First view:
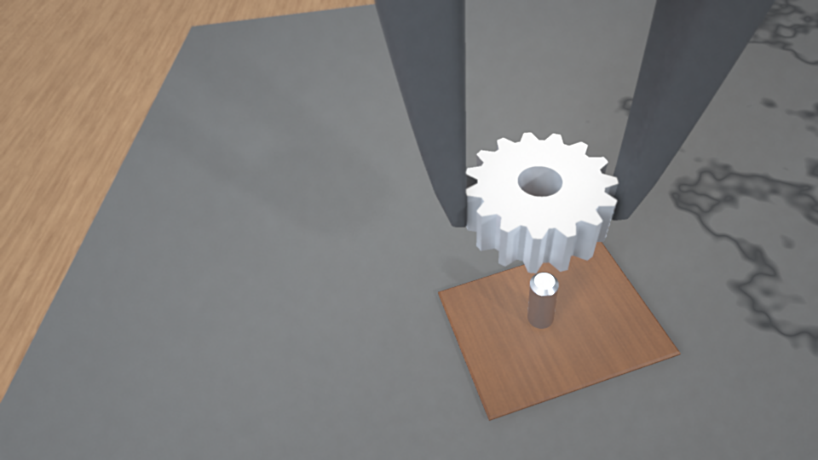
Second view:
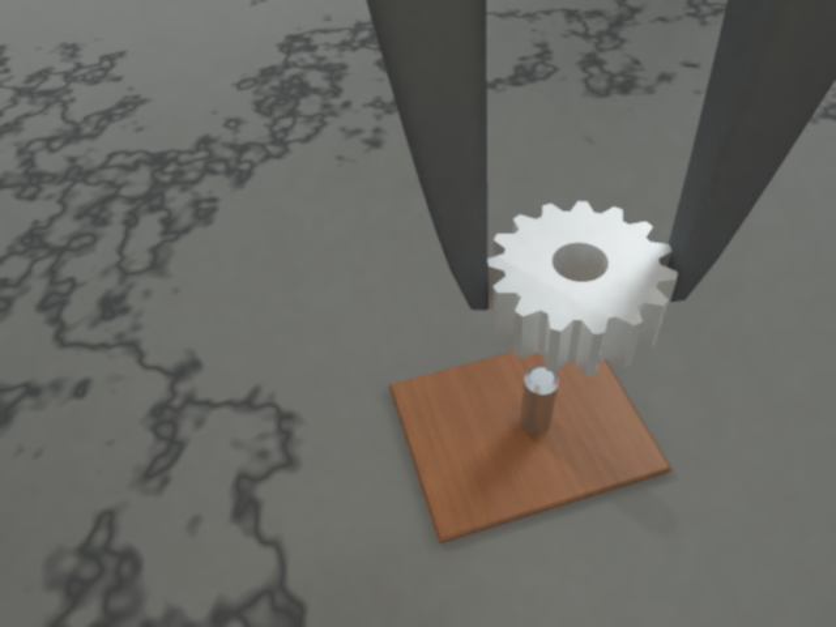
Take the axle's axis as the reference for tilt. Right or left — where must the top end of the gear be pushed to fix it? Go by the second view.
It must be pushed to the right.

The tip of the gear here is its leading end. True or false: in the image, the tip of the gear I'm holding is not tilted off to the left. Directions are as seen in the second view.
True

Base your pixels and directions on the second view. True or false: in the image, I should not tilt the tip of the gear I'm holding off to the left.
False

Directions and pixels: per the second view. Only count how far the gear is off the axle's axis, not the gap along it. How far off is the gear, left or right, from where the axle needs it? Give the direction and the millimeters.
4.3 mm right

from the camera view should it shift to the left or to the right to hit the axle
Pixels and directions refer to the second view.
to the left
